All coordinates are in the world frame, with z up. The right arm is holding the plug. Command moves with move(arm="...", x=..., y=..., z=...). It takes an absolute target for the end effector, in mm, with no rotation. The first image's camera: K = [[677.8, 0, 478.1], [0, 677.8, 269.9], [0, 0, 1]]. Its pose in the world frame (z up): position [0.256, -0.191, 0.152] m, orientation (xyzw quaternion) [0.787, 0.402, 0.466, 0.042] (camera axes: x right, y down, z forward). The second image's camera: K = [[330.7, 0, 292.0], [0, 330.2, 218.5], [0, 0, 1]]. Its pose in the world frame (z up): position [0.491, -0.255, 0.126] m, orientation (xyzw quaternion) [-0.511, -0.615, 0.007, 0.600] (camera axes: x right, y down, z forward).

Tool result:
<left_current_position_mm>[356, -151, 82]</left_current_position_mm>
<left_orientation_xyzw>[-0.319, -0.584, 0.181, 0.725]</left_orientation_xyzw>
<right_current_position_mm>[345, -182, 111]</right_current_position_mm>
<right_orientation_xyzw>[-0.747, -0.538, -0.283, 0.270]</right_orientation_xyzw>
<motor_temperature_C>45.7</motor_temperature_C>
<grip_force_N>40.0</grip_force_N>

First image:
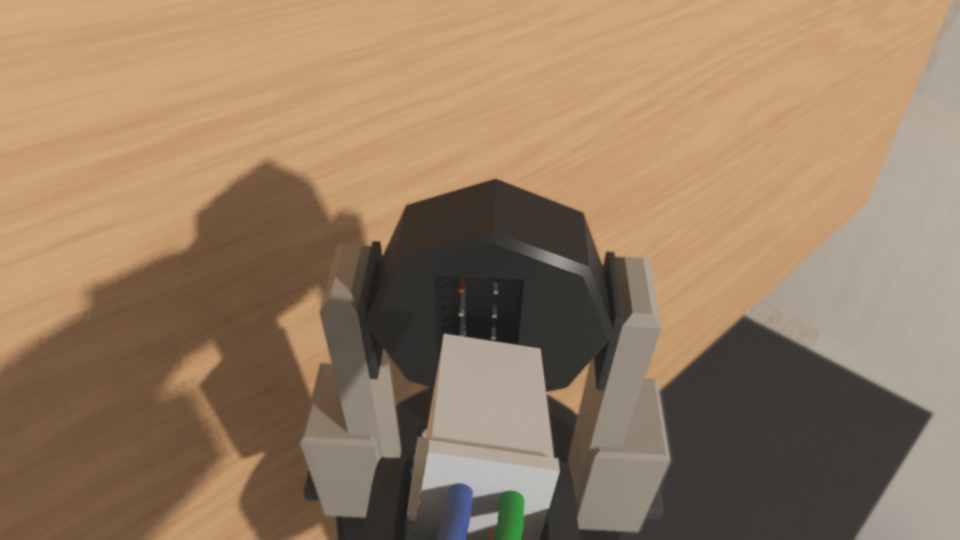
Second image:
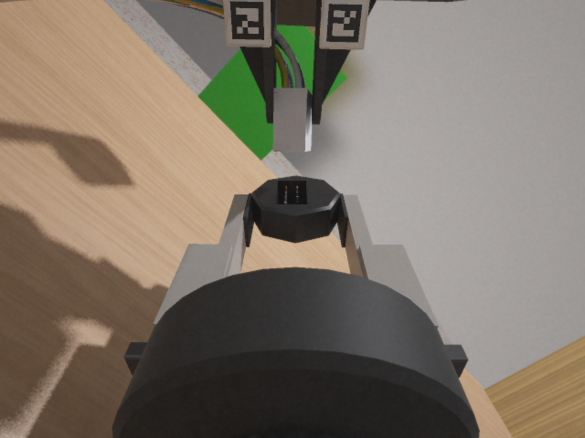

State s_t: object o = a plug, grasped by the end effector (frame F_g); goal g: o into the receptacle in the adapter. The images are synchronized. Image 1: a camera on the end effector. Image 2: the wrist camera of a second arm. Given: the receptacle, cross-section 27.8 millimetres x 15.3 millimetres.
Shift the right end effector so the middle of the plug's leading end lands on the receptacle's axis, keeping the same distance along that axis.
move(arm="right", x=348, y=-184, z=110)
